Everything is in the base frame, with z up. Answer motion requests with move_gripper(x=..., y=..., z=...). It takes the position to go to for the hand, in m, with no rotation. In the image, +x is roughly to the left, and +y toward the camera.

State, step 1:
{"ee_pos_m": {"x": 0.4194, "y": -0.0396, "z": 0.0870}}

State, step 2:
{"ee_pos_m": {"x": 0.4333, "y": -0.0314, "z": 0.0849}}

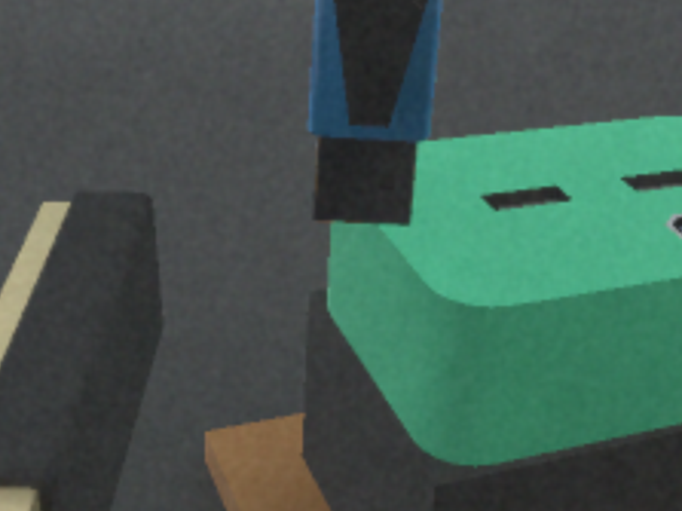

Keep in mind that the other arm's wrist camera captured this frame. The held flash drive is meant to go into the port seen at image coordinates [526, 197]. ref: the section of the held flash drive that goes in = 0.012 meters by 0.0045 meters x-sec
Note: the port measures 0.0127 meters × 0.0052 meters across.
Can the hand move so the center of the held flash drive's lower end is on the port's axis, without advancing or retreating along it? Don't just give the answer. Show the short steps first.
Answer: Now at {"x": 0.4333, "y": -0.0314, "z": 0.0849}
Move by {"x": -0.0246, "y": -0.0226, "z": 0.0000}
x: 0.4333 - 0.0246 = 0.4087
y: -0.0314 - 0.0226 = -0.0540
z: 0.0849 + 0.0000 = 0.0849
Answer: move_gripper(x=0.4087, y=-0.0540, z=0.0849)
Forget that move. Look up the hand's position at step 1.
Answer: {"x": 0.4194, "y": -0.0396, "z": 0.0870}
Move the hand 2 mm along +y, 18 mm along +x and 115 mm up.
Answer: move_gripper(x=0.4513, y=-0.0294, z=0.1999)
